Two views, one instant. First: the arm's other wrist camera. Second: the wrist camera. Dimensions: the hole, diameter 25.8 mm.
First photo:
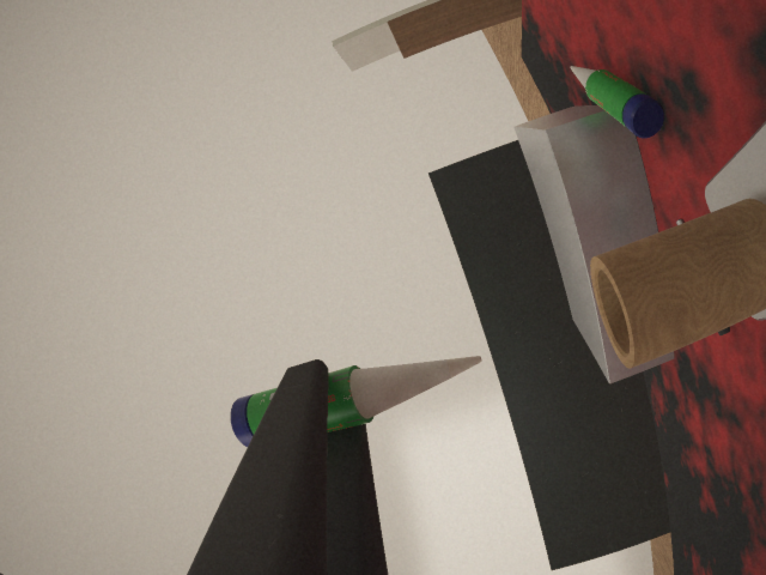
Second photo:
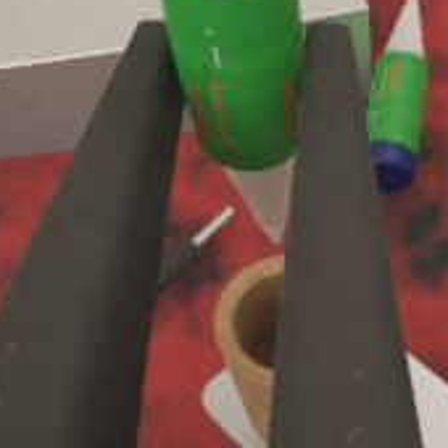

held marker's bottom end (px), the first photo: (481, 358)
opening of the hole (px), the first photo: (611, 312)
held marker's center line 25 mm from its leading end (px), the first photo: (401, 382)
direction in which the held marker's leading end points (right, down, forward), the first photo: [0.91, -0.33, -0.26]
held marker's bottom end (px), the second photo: (276, 239)
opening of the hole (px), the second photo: (290, 319)
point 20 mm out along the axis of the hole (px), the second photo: (281, 281)
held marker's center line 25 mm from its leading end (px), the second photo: (262, 168)
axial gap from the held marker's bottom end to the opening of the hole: 41 mm
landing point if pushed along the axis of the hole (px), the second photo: (294, 325)
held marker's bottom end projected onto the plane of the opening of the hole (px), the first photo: (613, 312)
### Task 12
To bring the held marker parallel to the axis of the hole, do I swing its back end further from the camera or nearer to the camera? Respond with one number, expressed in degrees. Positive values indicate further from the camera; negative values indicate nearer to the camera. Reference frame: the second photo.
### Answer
0.0
